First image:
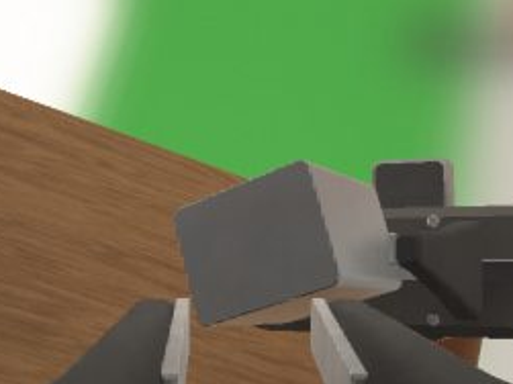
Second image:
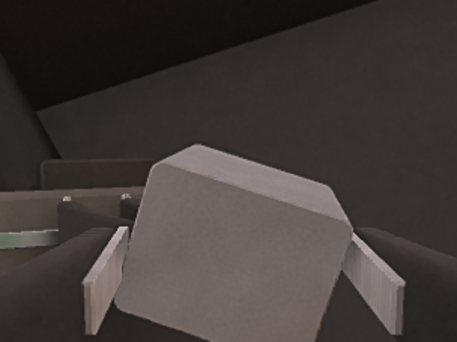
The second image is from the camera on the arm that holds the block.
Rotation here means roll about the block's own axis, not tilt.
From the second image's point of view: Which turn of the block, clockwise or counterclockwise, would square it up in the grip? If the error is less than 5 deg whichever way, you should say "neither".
Counterclockwise
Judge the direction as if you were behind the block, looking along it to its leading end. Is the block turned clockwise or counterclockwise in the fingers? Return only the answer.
Clockwise
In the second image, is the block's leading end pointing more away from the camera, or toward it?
Away
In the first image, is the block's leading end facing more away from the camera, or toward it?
Toward
